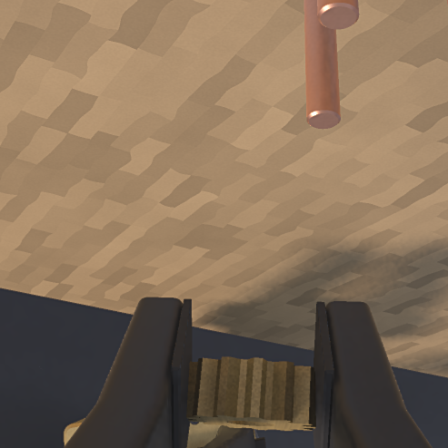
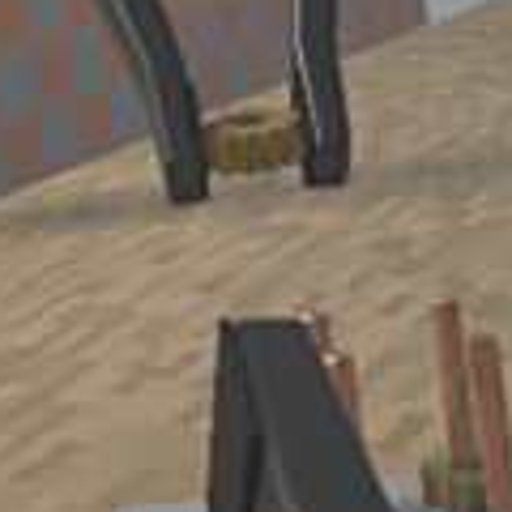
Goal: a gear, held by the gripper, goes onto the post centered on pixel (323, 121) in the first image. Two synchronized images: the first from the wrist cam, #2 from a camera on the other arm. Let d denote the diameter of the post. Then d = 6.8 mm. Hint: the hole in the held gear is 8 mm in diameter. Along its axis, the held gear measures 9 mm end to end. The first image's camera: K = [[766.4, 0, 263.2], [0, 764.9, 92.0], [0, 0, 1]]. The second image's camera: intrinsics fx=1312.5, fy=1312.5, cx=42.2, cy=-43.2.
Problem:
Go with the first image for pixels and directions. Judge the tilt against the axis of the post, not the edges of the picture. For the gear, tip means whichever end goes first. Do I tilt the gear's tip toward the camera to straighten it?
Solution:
No.
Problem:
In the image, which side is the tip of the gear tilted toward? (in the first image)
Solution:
Right
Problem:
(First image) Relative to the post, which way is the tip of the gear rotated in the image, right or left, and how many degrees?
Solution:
Right, 3 degrees
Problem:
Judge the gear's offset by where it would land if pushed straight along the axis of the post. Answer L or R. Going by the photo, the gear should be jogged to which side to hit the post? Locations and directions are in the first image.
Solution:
R
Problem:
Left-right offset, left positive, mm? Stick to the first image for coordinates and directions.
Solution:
13.0 mm
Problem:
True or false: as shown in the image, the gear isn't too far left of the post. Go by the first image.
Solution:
False
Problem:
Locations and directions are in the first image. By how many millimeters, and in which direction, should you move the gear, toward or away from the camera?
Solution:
5.5 mm toward the camera
